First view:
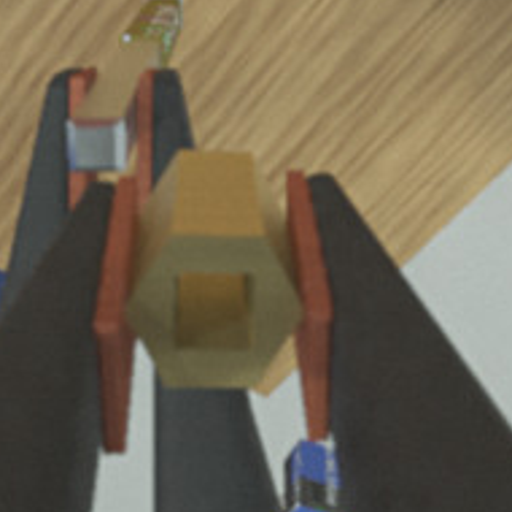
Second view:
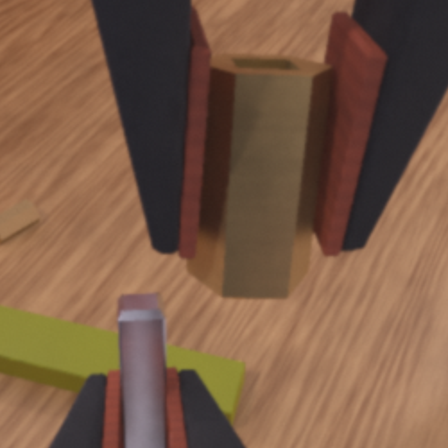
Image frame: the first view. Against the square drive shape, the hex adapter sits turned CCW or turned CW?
CW
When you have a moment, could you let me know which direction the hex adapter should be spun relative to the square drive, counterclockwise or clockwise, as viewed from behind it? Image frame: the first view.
Counterclockwise
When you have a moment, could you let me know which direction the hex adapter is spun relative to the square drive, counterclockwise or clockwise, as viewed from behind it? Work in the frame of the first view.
Clockwise
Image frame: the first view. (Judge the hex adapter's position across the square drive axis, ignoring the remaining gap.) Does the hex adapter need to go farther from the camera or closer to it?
Closer to the camera, by 1.6 mm.
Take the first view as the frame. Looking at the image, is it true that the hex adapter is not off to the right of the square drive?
No
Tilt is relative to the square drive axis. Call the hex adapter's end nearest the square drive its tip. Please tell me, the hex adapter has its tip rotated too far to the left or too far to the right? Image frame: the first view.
Too far to the left.
